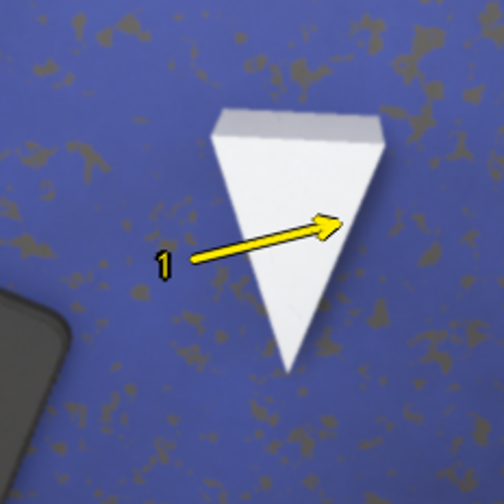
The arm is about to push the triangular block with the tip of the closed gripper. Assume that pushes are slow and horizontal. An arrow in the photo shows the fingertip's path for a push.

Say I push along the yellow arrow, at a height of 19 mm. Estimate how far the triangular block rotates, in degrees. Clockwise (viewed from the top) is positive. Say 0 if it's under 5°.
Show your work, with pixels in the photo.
The push goes from (193, 259) to (336, 223).
In the photo, it goes mostly right.
The center of mass is at (296, 205).
The push's line passes below the center of mass.
Pushing right, below the center of mass, turns it counterclockwise.
Answer: -47
